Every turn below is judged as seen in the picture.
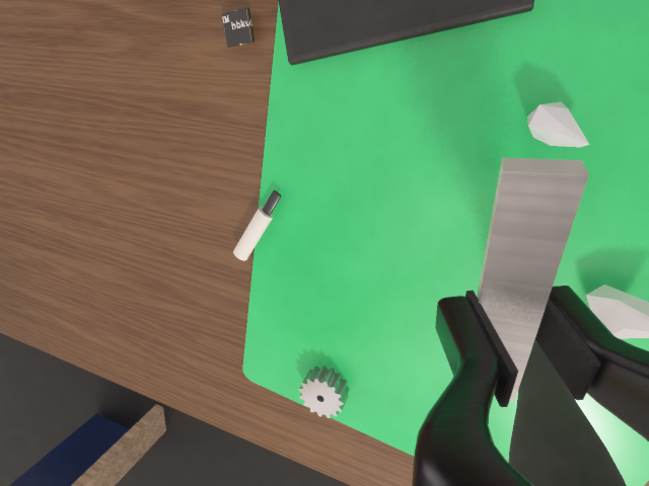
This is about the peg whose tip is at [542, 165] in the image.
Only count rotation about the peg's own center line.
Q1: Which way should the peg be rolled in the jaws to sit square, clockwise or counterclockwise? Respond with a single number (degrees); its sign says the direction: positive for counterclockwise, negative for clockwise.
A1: 22

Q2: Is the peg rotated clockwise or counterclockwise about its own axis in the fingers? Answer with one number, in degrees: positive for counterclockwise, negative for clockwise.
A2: -22
